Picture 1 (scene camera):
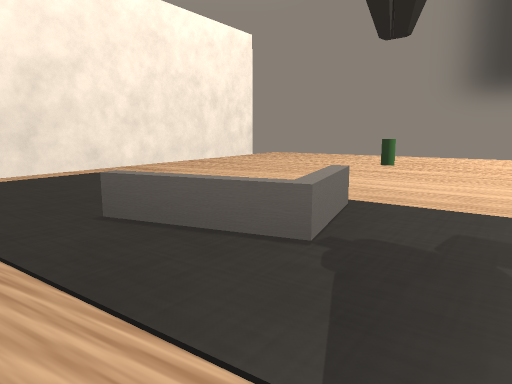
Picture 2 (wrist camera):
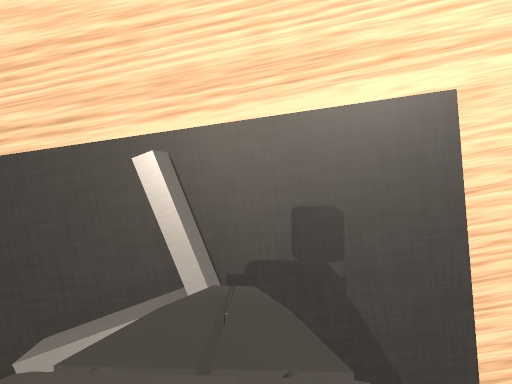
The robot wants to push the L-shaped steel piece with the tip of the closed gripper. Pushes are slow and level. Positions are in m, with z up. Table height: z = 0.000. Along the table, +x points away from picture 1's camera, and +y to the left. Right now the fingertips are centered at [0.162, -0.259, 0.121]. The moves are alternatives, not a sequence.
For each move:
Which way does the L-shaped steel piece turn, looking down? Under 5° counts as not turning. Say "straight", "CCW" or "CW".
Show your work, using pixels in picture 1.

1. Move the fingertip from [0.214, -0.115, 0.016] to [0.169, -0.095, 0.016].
Center of mass: [254, 197]
Path: [181, 193] to [140, 204]
Looking along the push, its line passes 0.063 m right of the center of mass.
Pushing on the right turns it counterclockwise.
Answer: CCW

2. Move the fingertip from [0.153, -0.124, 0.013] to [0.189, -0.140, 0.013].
Center of mass: [254, 197]
Path: [178, 213] to [209, 202]
Looking along the push, its line passes 0.030 m left of the center of mass.
Pushing on the left turns it clockwise.
Answer: CW

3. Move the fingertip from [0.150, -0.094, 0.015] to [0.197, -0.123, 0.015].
Center of mass: [254, 197]
Path: [128, 212] to [189, 198]
Looking along the push, its line passes 0.046 m left of the center of mass.
Pushing on the left turns it clockwise.
Answer: CW

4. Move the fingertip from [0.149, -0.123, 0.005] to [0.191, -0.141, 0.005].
Center of mass: [254, 197]
Path: [175, 227] to [212, 213]
Looking along the push, its line passes 0.030 m left of the center of mass.
Pushing on the left turns it clockwise.
Answer: CW

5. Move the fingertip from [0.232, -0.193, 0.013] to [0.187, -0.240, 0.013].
Center of mass: [254, 197]
Path: [279, 193] to [347, 203]
Looking along the push, its line passes 0.046 m left of the center of mass.
Pushing on the left turns it clockwise.
Answer: CW

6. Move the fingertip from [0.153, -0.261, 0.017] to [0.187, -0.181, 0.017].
Center of mass: [254, 197]
Path: [393, 207] to [265, 198]
Looking along the push, its line passes 0.002 m right of the center of mass.
That leaves almost no lever to turn it.
Answer: straight

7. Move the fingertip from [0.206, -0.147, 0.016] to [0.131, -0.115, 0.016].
Center of mass: [254, 197]
Path: [221, 195] to [154, 217]
Looking along the push, its line passes 0.030 m right of the center of mass.
Pushing on the right turns it counterclockwise.
Answer: CCW

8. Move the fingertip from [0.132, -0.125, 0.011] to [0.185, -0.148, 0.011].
Center of mass: [254, 197]
Path: [173, 224] to [220, 206]
Looking along the push, its line passes 0.021 m left of the center of mass.
Pushing on the left turns it clockwise.
Answer: CW
